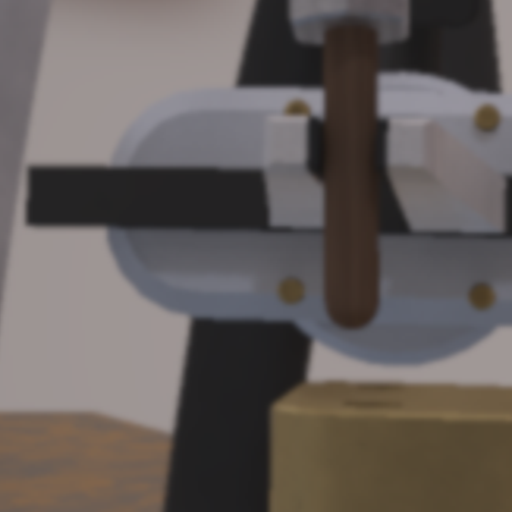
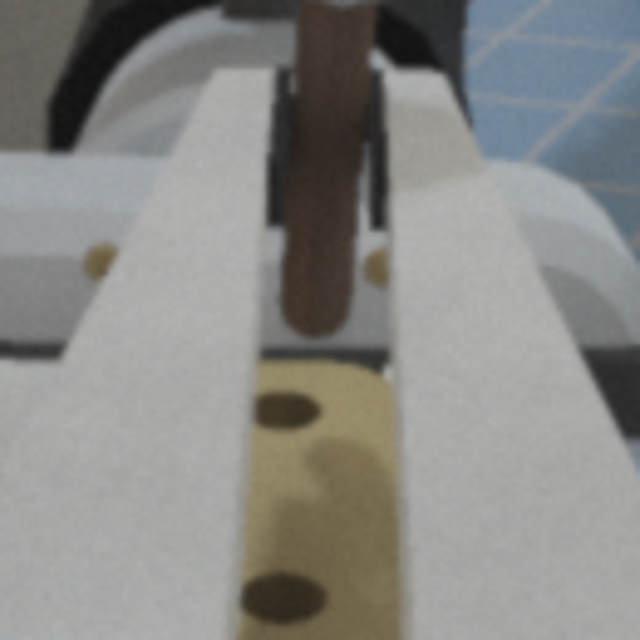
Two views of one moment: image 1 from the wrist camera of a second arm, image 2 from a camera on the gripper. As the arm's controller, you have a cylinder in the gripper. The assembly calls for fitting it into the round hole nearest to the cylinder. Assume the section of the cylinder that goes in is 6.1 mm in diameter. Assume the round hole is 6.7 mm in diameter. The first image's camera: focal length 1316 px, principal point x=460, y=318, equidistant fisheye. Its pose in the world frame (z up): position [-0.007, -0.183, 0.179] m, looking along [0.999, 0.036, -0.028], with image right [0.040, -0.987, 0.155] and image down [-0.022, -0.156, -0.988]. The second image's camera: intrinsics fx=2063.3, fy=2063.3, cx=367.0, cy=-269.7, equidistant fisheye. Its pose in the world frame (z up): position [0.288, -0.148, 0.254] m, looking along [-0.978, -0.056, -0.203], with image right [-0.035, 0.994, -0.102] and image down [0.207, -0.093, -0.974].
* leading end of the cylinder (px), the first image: x=352, y=329
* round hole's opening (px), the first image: x=372, y=404
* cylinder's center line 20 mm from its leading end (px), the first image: x=350, y=148
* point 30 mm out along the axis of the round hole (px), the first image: x=381, y=128
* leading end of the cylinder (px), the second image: x=313, y=332
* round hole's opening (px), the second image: x=283, y=410
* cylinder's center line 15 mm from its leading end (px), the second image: x=324, y=178
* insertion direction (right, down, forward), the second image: [-0.02, 0.98, 0.21]
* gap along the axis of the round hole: 0.8 cm
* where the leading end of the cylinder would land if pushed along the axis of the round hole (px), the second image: x=312, y=413
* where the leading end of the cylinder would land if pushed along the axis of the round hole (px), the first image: x=350, y=403

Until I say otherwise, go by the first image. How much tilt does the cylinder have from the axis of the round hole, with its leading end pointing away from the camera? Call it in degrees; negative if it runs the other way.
-5
